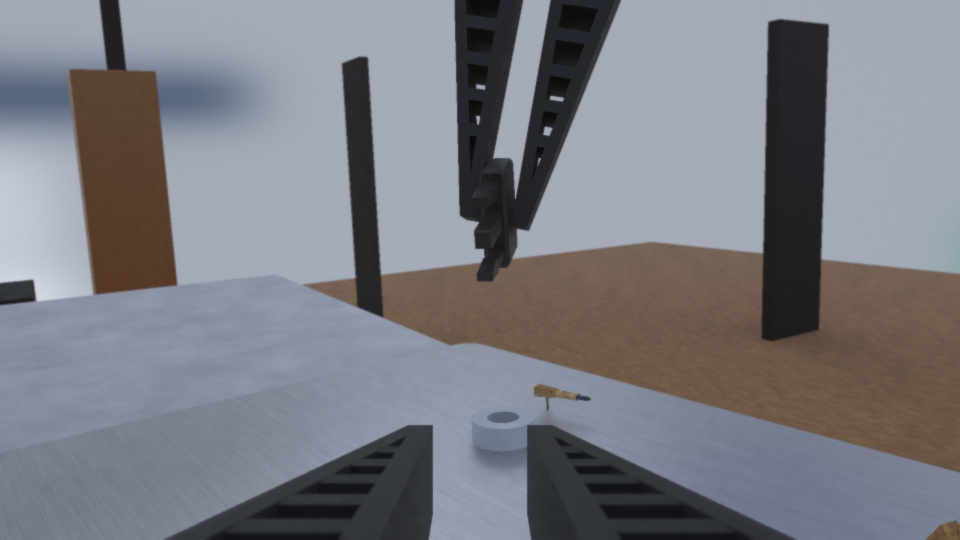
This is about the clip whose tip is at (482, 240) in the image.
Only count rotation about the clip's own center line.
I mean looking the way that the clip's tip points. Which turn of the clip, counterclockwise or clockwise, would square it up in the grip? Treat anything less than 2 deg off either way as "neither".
Counterclockwise
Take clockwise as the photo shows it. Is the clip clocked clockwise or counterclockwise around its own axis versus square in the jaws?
Counterclockwise
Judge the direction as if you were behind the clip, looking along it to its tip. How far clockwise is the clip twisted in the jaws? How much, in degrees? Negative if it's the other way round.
+12
